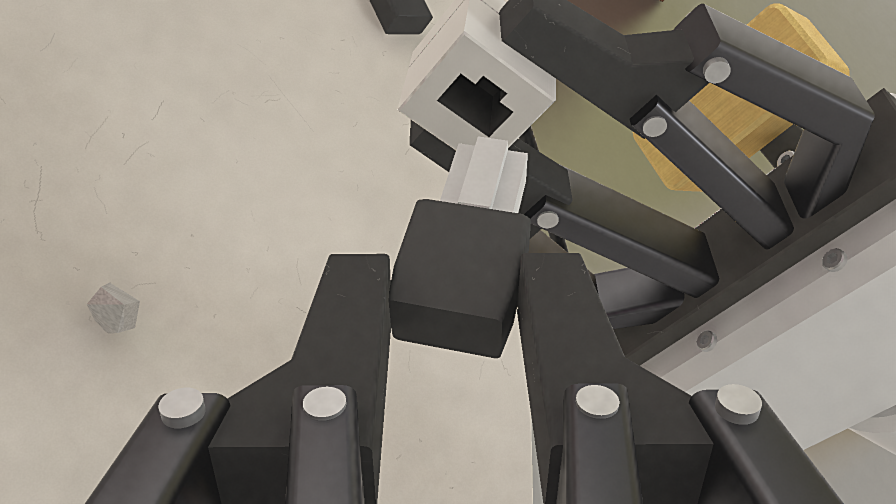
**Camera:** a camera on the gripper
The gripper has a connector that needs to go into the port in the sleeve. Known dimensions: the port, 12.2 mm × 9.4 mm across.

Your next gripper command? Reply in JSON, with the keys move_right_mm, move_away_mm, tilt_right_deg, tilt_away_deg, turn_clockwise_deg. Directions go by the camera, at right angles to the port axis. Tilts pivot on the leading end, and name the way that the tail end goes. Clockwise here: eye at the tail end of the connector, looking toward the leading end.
{"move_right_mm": -4.1, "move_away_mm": -1.3, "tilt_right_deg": 8, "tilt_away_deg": -11, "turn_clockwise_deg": 37}
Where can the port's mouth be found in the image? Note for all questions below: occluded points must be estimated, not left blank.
(475, 106)
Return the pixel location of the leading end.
(492, 161)
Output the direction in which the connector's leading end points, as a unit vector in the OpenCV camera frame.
[0.23, -0.77, 0.59]
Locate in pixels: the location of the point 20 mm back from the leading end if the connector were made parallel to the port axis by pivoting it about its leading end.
(486, 238)
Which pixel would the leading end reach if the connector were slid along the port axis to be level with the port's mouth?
(497, 114)
